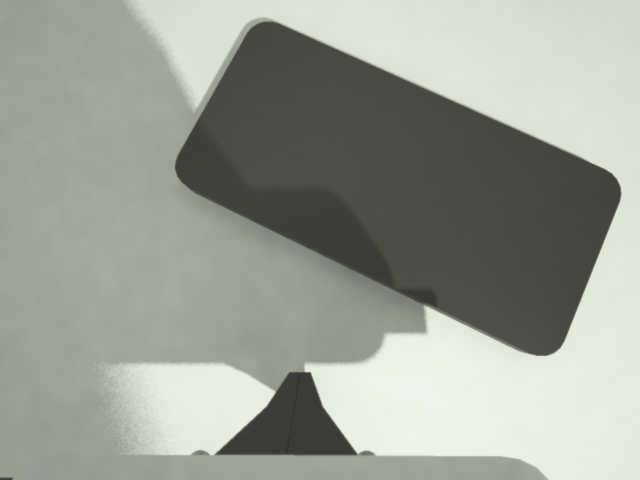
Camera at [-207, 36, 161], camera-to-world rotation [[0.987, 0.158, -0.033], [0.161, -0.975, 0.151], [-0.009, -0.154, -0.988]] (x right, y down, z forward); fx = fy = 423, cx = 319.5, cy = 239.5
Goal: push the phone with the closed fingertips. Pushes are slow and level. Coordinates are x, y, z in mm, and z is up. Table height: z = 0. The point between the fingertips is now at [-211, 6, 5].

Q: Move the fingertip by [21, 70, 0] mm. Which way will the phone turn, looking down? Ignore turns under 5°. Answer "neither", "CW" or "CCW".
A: neither

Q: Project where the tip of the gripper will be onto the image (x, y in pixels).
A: [385, 207]

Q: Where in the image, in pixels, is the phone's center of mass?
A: [394, 181]

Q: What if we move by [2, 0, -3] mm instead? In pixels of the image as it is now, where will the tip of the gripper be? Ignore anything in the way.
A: [305, 388]
